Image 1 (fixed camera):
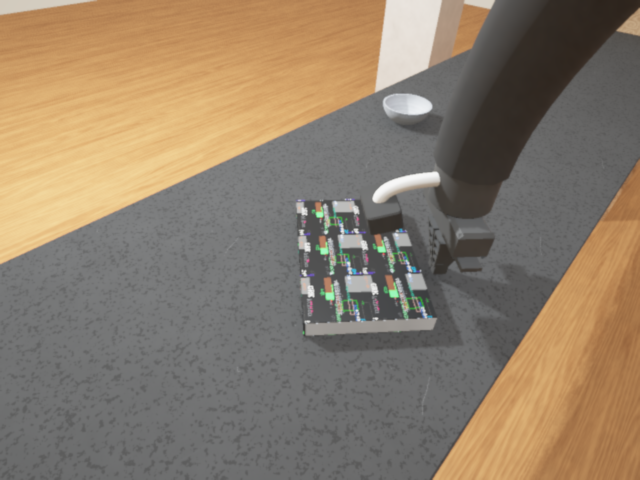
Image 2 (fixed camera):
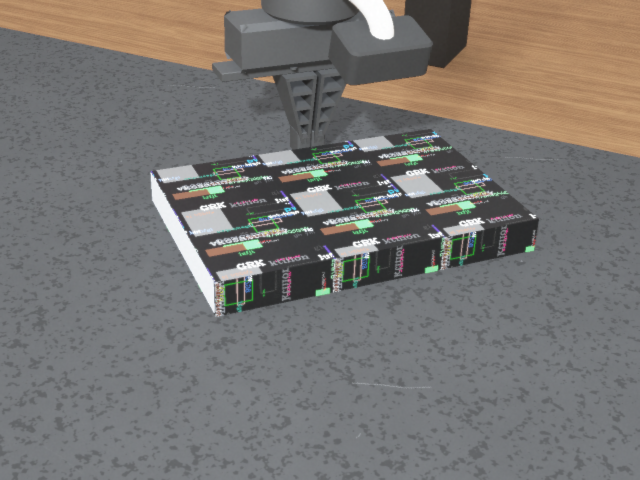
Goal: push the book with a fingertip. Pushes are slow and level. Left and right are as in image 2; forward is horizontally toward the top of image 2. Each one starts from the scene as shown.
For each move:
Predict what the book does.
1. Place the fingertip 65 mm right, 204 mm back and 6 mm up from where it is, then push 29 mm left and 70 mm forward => It slides along with almost no turn.
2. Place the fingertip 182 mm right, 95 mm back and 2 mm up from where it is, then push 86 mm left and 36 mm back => It slides, and turns clockwise by about 15° (seen from above).
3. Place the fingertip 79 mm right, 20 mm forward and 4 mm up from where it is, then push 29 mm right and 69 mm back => It slides, and turns clockwise by about 25° (seen from above).
